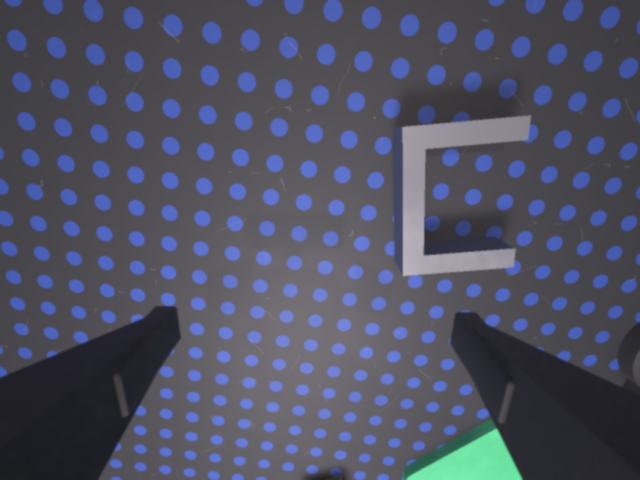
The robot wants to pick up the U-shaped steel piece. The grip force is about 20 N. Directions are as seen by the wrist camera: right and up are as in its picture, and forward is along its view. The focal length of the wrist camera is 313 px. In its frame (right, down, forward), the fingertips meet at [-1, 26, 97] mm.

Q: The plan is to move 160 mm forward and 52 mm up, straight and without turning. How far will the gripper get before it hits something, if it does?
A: All the way
